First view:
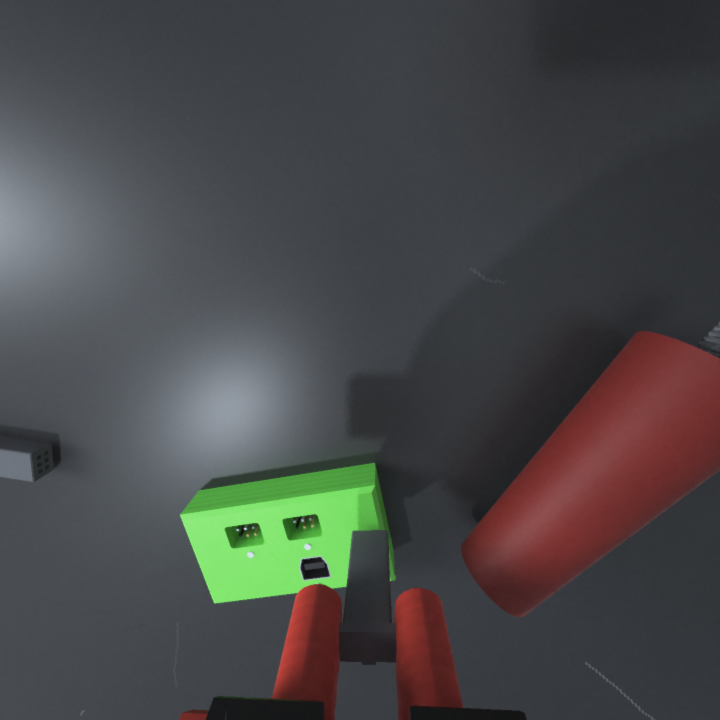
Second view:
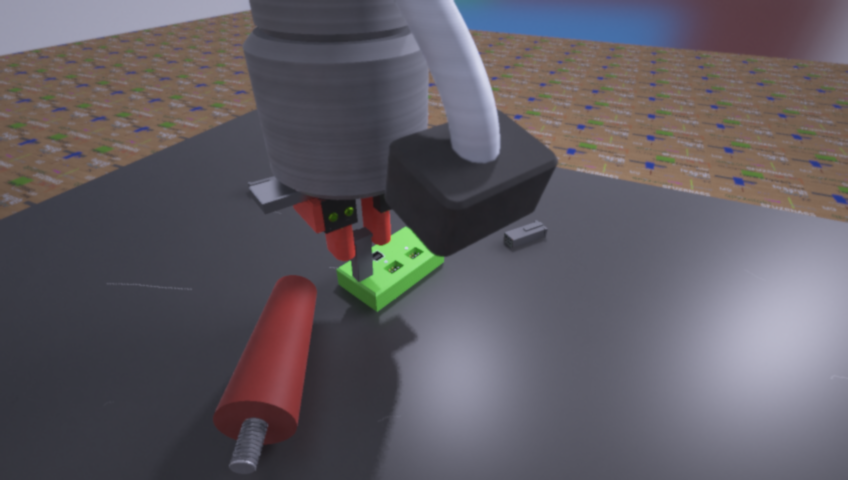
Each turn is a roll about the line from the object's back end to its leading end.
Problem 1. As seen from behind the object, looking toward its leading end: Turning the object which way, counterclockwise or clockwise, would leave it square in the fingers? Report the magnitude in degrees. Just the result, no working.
clockwise, 3°
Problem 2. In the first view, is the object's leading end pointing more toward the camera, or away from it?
away
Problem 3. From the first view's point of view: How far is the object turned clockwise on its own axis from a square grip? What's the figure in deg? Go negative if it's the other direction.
-3
